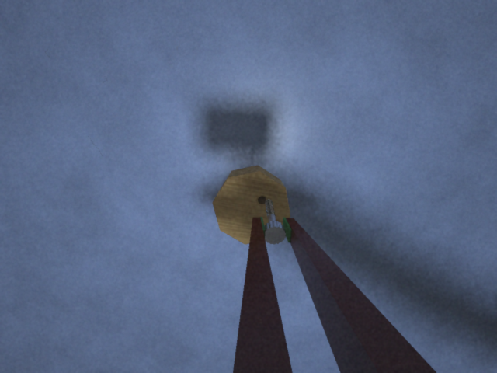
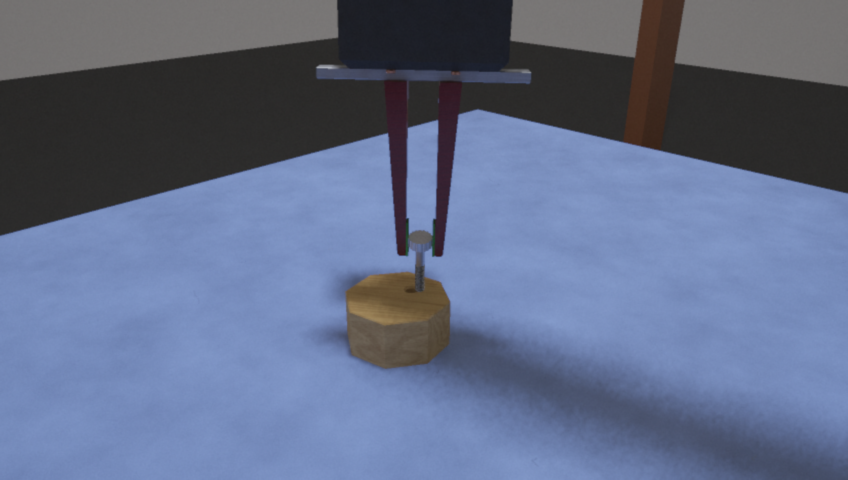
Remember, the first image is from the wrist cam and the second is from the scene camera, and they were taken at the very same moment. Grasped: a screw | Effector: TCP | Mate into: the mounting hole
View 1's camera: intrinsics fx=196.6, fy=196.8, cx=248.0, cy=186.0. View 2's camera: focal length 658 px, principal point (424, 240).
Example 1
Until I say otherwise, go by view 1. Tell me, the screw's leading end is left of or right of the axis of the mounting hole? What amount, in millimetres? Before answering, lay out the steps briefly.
Tip at (268, 202), mounting hole at (262, 200)
Gap along the axis ≈ 0.7 mm
Pushed straight in, it lands at (268, 201)
Its miss has a component of 6.0 px right
Scale that way ≈ 1.23 px/mm
Offset = 6.0 / 1.23 = 4.9 mm
So: right, 4.9 mm

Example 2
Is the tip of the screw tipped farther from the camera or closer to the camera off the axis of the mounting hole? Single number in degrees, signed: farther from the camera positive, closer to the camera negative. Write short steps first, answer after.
If it were straight, the screw would be seen about 20° from end-on
It's seen about 32° from end-on
Its rear end leans 32 - 20 = 12° farther from the camera, so its tip points closer to the camera
So: -12

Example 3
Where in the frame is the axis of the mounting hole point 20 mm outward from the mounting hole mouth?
(263, 209)

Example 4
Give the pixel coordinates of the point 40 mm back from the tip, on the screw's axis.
(274, 235)

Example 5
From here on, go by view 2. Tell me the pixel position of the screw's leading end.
(419, 289)

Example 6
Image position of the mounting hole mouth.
(411, 289)

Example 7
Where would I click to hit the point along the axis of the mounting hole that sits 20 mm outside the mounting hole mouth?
(411, 260)

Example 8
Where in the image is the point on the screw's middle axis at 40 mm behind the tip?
(420, 237)

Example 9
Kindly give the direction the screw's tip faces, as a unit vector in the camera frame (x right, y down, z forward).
[-0.01, 0.80, 0.60]

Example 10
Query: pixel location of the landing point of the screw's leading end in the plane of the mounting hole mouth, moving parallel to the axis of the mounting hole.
(419, 290)

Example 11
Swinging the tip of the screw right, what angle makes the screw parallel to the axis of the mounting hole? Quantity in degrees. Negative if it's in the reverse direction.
0

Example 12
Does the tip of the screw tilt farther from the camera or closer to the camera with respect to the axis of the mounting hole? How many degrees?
farther, 12°
